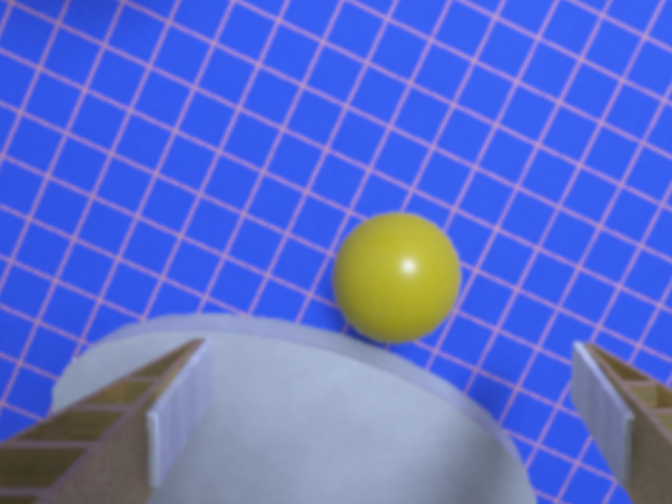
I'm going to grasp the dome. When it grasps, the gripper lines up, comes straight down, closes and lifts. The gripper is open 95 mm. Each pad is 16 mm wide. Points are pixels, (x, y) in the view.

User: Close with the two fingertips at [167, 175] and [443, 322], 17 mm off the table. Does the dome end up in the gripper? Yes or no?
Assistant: No
